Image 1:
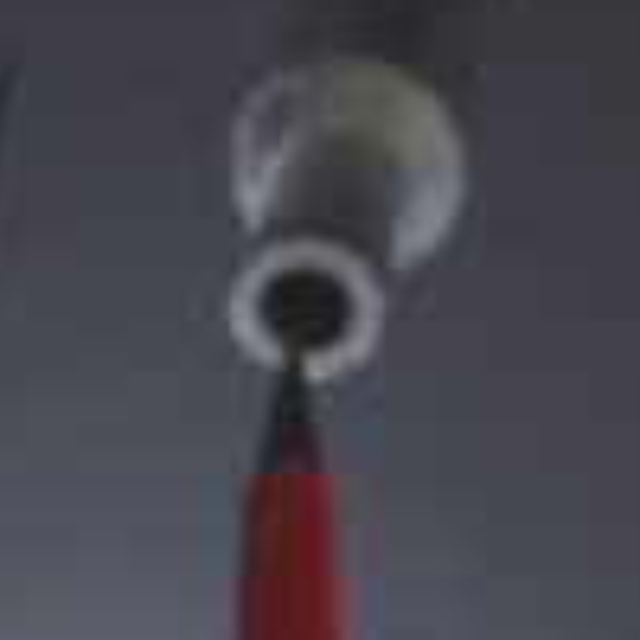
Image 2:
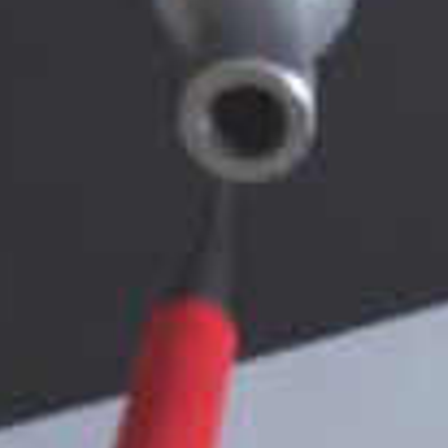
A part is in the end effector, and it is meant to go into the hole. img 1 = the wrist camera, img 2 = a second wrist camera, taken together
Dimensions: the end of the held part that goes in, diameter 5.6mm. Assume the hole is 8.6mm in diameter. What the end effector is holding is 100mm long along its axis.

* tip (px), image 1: (293, 333)
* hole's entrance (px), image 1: (305, 309)
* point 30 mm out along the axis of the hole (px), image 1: (260, 461)
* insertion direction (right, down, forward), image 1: [0.08, -0.56, 0.82]
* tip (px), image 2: (223, 182)
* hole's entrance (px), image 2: (246, 123)
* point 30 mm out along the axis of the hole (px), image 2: (237, 290)
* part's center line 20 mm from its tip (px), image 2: (202, 279)
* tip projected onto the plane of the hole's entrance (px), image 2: (227, 131)
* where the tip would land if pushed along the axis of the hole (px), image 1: (307, 287)
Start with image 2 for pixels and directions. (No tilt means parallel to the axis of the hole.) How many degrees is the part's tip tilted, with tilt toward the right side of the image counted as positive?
3°
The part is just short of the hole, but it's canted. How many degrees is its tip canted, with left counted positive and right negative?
-3°
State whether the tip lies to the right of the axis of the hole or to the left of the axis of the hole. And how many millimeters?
1.8 mm left
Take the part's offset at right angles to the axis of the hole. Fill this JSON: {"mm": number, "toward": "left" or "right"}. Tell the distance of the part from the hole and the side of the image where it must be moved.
{"mm": 1.8, "toward": "right"}
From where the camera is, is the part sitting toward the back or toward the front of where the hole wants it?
back
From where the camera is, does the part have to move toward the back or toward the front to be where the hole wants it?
front
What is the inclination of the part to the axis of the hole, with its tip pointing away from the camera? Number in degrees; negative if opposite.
5
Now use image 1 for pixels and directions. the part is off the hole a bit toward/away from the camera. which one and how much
toward, 2.1 mm
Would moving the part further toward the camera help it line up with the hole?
No
